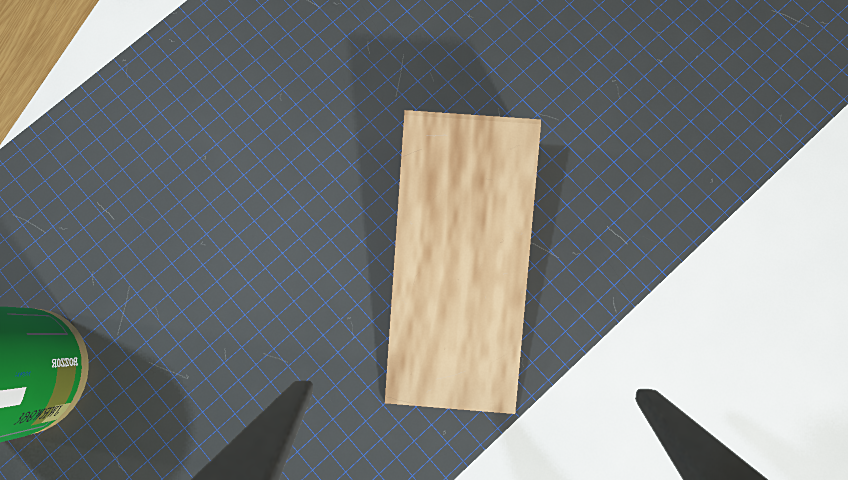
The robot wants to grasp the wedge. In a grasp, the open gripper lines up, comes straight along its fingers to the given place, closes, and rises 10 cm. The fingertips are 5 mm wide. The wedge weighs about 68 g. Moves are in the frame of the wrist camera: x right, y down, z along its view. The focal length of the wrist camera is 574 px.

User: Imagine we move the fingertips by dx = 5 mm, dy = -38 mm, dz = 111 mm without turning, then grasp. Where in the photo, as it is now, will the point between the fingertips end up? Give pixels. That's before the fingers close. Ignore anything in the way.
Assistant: (461, 234)

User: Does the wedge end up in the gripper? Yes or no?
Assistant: Yes
